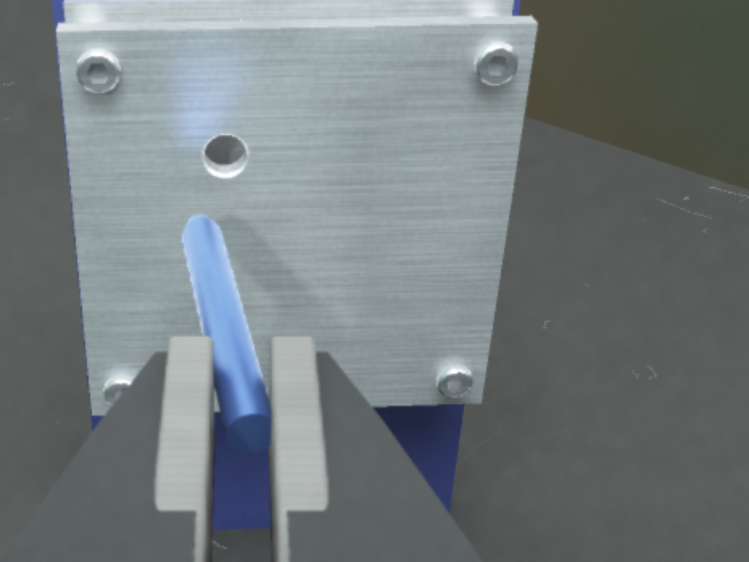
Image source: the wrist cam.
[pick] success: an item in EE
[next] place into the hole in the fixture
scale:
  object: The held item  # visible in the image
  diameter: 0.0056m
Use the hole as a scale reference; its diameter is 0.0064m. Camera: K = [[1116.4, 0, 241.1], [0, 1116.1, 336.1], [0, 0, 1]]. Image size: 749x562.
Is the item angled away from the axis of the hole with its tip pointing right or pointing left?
Left
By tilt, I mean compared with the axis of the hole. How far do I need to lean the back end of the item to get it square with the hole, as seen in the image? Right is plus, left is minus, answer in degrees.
-6°
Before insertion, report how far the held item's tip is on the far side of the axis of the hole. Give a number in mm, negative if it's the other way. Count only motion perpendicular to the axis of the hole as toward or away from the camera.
4.5
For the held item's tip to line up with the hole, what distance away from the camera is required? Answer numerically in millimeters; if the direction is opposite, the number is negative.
-4.5
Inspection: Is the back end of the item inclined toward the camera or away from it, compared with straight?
The back end is inclined 2° away from the camera.
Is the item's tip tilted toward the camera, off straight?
Yes.
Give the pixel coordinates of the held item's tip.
(198, 224)
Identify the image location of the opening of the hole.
(225, 155)
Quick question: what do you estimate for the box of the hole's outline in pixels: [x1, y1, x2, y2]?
[204, 135, 246, 174]
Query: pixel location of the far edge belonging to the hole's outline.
(226, 174)
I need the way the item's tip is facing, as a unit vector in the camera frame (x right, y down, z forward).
[-0.15, -0.57, 0.81]
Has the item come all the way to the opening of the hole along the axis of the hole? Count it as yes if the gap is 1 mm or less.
No
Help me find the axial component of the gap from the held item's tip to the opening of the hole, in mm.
12.8
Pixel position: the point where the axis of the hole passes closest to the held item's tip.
(229, 193)
